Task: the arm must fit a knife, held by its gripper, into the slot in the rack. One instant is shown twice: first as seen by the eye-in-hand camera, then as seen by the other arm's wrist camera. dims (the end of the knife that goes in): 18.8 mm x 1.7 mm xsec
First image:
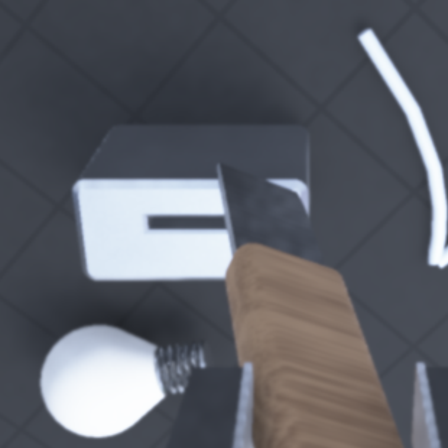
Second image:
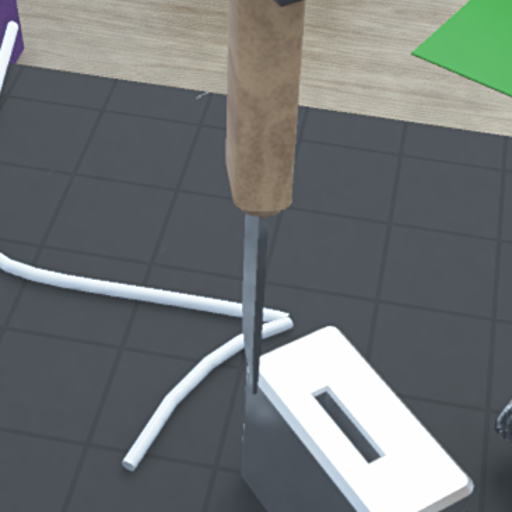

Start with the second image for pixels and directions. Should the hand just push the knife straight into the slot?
Not yet. Swing the knife's back end 11.0° toward the camera, pivoting on its leading end. Roll it 25.9° counterclockwise, as seen from its back end. Move the knife 2.19 cm right and 0.31 cm toward the camera. Then push it straight in.
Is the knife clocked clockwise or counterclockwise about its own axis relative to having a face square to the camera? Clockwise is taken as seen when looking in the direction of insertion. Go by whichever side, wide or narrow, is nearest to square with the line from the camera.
counterclockwise
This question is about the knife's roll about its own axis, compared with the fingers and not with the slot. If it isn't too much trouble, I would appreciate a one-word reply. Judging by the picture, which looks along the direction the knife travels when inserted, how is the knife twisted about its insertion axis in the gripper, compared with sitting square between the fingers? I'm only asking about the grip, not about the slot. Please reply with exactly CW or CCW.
CW
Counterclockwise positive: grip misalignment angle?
-26.4°
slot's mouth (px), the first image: [191, 224]
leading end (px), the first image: [258, 179]
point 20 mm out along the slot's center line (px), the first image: [180, 261]
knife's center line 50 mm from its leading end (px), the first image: [292, 307]
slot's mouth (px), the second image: [347, 423]
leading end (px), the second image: [249, 365]
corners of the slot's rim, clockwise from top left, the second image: [314, 394], [327, 388], [382, 454], [369, 460]
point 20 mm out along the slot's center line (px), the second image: [360, 361]
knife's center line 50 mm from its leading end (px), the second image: [259, 131]
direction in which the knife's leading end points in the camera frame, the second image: [-0.02, 0.70, 0.72]
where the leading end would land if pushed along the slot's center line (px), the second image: [247, 399]
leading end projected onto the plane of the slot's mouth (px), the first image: [260, 161]
